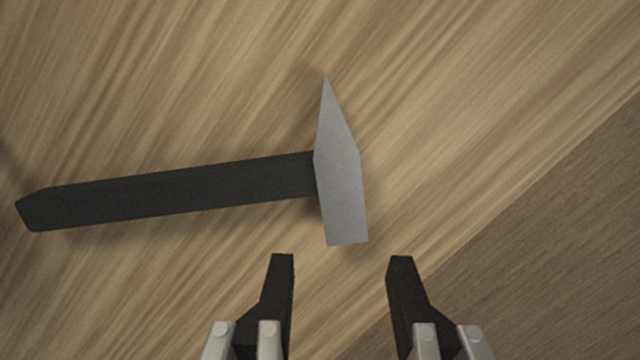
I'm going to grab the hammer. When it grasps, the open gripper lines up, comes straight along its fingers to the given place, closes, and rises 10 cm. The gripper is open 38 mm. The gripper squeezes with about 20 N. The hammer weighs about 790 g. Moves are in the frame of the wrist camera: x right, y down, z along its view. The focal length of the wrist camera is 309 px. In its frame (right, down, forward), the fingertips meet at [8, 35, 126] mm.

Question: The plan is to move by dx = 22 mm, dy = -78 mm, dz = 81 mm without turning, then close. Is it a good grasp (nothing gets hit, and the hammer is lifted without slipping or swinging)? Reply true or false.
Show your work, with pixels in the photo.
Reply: Open fingertips: [337, 115] and [394, 116]
Their height above the table: 19 mm
Way in: a finger hits the hammer at [325, 138].
Answer: false

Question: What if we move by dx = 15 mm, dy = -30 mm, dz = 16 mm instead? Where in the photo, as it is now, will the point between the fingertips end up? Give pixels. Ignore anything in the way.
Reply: [370, 191]

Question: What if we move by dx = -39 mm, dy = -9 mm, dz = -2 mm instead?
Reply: [244, 245]
